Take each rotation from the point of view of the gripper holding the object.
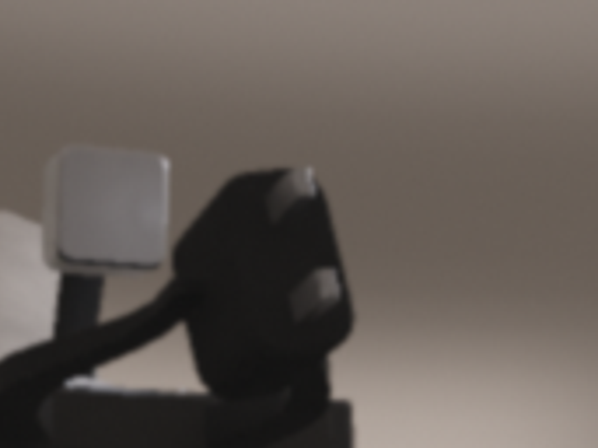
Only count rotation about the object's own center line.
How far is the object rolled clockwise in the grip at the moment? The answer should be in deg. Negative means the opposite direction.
+12
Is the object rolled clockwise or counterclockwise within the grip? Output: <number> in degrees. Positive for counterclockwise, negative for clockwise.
-12
